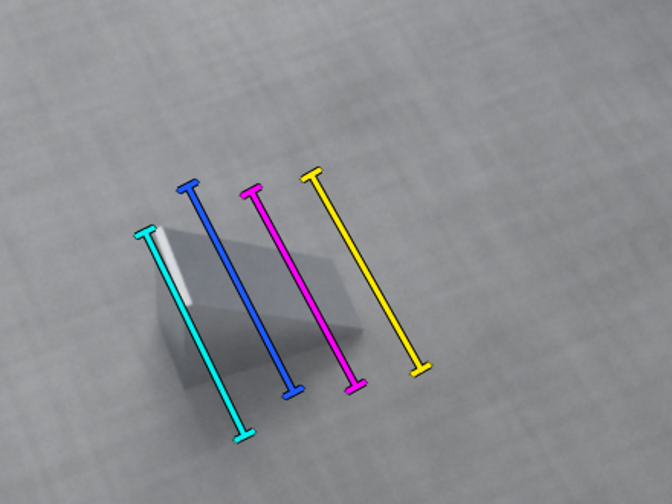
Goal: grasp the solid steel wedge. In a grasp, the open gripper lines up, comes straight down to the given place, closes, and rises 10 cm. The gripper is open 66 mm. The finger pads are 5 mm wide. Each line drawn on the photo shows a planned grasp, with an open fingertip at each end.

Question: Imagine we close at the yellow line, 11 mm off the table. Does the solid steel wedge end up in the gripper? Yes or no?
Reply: No
